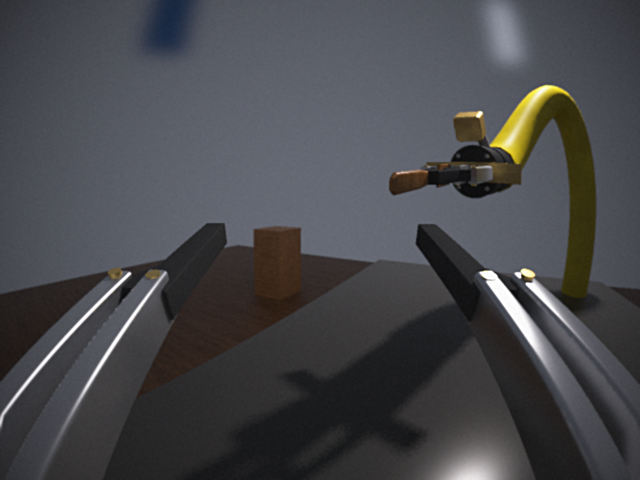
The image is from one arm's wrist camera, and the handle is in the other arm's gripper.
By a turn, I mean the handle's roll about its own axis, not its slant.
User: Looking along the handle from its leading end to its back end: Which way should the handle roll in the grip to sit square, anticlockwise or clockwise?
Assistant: Anticlockwise
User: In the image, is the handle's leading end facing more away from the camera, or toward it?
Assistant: Toward
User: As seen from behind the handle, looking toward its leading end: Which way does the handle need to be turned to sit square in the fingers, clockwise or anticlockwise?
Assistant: Clockwise
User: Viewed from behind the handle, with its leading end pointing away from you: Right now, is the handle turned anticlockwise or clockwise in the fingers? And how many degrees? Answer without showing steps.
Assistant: Anticlockwise, 5°
